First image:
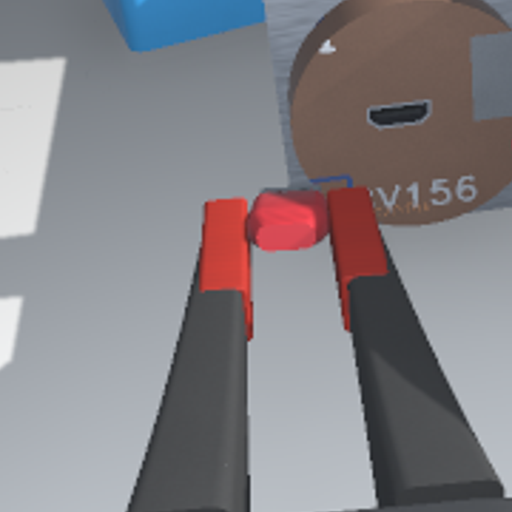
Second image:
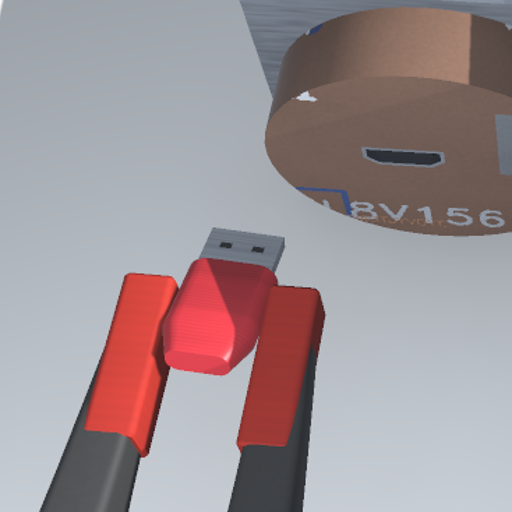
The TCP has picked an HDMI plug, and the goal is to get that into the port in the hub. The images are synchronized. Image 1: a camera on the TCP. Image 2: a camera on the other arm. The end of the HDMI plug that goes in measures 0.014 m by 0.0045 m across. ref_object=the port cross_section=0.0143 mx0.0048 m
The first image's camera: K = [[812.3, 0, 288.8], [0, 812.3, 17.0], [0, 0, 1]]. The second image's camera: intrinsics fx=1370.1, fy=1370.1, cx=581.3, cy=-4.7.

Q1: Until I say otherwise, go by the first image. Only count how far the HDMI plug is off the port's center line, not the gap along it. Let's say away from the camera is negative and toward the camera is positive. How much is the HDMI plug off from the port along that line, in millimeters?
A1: -6.3 mm

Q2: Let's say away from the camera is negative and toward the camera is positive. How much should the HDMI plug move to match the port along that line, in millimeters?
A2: +6.3 mm

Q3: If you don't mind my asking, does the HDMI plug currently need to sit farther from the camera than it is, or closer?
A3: closer

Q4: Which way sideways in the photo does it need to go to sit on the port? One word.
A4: right

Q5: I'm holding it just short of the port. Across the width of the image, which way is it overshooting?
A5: To the left.

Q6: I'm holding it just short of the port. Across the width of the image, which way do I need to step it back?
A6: To the right.

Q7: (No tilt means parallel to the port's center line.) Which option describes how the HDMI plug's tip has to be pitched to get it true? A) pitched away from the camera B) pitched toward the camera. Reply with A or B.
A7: B

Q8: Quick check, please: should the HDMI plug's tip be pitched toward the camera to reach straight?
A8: Yes

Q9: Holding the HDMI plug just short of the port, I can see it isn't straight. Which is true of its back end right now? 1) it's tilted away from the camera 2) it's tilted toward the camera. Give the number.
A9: 2
